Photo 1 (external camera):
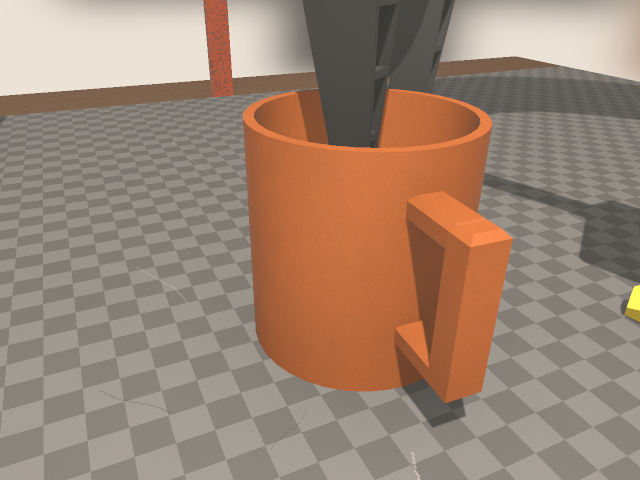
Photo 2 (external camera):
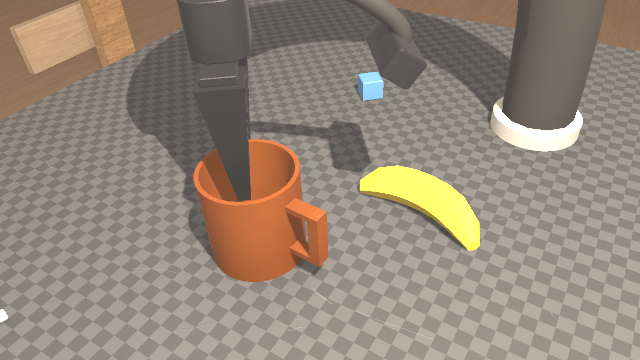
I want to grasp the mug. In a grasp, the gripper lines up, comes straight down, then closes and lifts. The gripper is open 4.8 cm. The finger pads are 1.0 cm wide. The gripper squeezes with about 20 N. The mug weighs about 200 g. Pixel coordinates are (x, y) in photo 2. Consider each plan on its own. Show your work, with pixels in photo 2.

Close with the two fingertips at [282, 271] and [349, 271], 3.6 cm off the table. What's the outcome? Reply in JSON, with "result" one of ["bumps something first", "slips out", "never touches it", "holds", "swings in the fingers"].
Way in: clear.
Between the pads: nothing. They close 1.2 cm to the side of it.
Answer: {"result": "never touches it"}

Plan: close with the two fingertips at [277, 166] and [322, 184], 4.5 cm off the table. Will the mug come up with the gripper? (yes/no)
Way in: clear.
Between the pads: nothing. They close 0.6 cm to the side of it.
Answer: no

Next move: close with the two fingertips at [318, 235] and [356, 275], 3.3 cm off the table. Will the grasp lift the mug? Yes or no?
Way in: a finger hits the mug at [310, 204].
Answer: No
